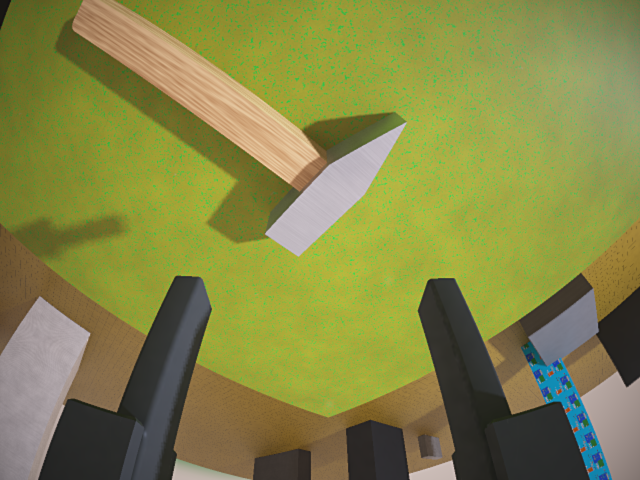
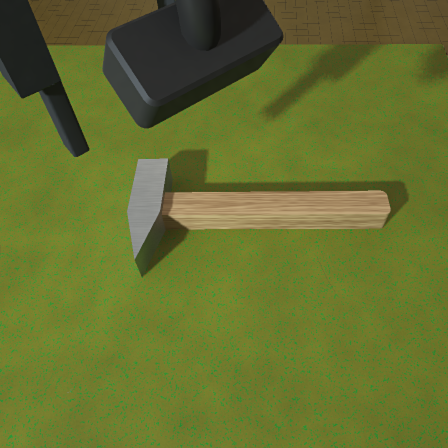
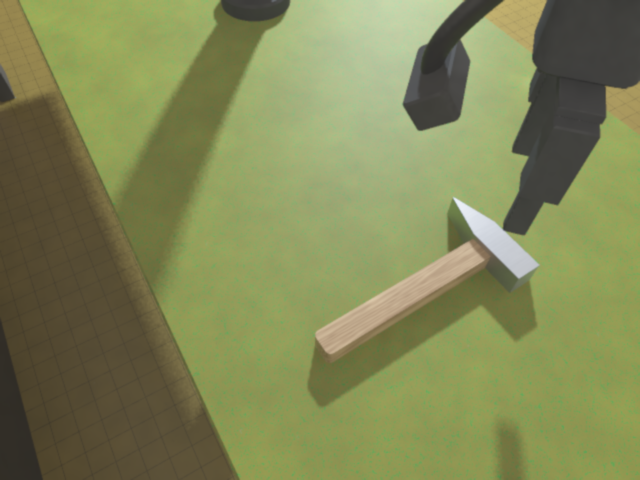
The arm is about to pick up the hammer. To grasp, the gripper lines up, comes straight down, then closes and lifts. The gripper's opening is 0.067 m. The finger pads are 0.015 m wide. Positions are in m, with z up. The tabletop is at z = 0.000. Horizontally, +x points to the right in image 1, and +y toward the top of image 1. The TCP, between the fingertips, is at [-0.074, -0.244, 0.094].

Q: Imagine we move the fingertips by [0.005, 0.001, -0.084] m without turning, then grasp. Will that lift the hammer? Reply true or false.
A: true
